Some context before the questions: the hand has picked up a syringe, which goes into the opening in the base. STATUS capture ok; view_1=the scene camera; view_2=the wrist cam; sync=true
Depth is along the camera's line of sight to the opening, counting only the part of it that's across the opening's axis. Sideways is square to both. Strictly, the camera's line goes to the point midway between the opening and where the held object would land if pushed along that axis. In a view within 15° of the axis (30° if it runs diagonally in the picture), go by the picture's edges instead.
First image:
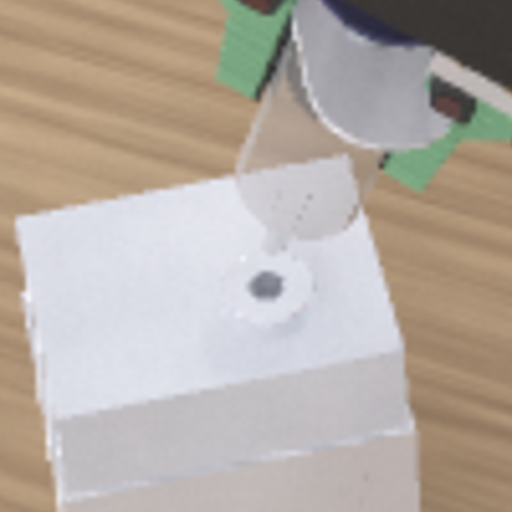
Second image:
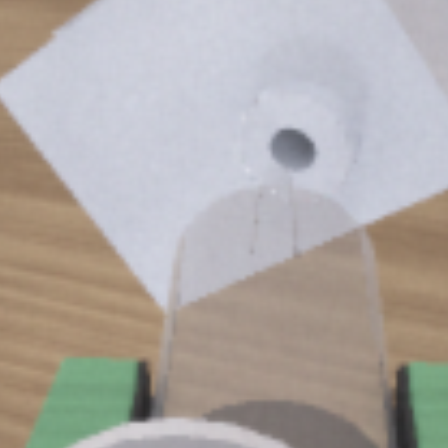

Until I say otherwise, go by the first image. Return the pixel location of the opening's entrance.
[266, 285]

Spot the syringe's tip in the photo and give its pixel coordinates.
[272, 245]

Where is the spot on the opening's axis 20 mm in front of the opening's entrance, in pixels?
[259, 209]

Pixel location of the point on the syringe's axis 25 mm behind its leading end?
[307, 166]

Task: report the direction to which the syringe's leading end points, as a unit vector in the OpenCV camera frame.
[-0.26, 0.57, 0.78]

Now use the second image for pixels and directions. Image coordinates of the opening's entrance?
[292, 149]

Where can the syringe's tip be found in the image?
[276, 180]

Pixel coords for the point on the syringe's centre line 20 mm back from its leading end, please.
[274, 274]

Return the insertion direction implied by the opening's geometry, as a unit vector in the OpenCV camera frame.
[0.31, -0.62, 0.72]

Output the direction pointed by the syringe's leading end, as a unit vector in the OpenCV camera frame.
[-0.01, -0.67, 0.75]

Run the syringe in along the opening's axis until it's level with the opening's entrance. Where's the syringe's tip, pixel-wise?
[301, 144]

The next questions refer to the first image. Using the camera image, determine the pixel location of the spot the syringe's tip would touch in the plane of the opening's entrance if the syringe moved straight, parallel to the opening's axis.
[275, 283]

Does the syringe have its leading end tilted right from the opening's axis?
No

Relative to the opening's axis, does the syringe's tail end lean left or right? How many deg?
Right, 16 degrees

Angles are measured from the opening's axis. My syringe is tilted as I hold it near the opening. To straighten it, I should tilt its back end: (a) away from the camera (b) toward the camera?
a

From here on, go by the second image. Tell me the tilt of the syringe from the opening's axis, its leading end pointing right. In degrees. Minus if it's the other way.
-16

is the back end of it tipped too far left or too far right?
right
